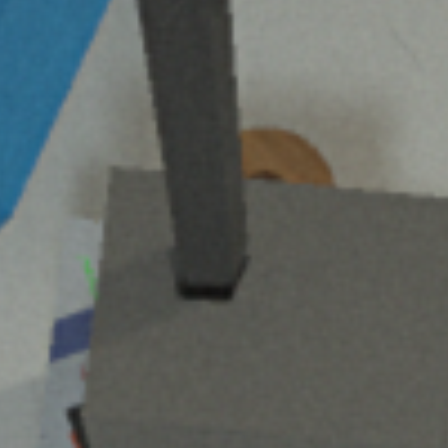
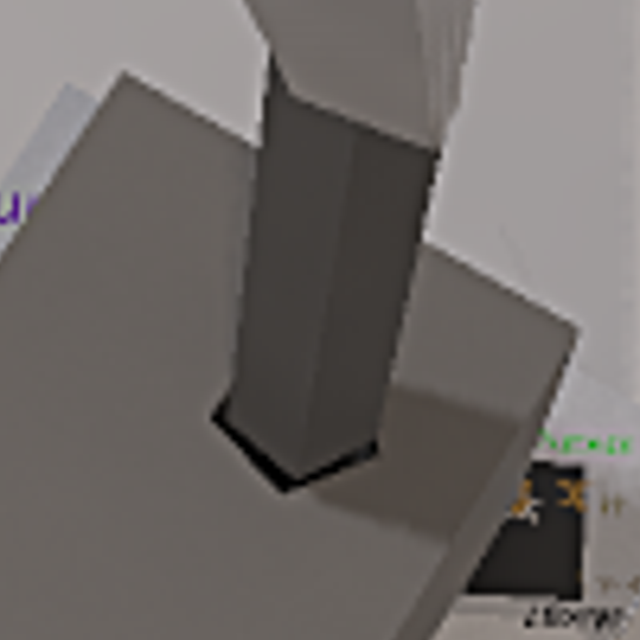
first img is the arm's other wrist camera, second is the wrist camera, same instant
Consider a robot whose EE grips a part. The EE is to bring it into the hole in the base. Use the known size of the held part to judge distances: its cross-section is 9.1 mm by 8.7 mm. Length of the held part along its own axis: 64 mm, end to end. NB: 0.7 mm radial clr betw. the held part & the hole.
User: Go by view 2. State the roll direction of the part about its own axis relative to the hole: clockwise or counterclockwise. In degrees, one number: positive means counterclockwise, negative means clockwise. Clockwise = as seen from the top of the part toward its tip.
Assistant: +6
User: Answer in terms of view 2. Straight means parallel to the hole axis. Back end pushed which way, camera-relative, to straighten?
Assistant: Toward the camera.
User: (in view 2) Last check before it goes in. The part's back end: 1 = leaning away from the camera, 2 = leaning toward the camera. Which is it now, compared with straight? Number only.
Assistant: 1
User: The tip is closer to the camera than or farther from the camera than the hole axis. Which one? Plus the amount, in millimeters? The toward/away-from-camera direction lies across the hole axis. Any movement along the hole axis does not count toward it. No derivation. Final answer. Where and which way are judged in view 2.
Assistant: closer, 0.6 mm
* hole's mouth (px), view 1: (207, 266)
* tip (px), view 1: (211, 254)
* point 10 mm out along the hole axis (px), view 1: (205, 220)
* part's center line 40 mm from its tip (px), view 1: (184, 26)
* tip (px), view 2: (304, 407)
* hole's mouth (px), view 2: (300, 410)
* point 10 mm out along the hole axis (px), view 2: (311, 345)
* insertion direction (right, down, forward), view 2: [-0.04, 0.21, 0.98]
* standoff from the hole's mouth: 2.1 mm
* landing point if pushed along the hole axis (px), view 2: (302, 420)
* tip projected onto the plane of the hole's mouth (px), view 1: (212, 264)
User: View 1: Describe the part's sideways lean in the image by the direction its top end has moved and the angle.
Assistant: Left, 2°
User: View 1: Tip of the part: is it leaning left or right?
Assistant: Right.
